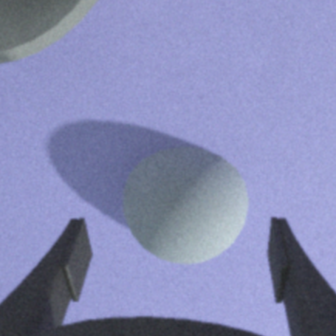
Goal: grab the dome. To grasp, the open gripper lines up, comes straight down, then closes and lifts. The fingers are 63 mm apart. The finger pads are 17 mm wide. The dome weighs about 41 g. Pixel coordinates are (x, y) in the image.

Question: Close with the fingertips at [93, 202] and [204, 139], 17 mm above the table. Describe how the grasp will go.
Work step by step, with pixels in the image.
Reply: Way in: clear.
The fingers overlap it by 5 mm from their tips.
They only catch its edge, so the first finger pushes it aside.
Answer: A finger catches its edge, and pushes it aside.
